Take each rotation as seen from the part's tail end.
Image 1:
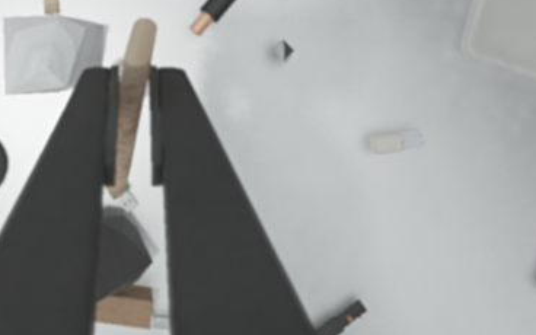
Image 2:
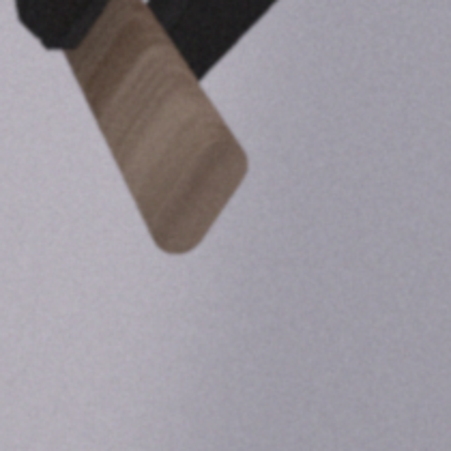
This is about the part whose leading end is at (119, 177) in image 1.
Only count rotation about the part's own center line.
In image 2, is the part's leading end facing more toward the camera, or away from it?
Toward
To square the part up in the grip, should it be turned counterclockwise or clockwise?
Counterclockwise
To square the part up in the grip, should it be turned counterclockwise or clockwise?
Counterclockwise
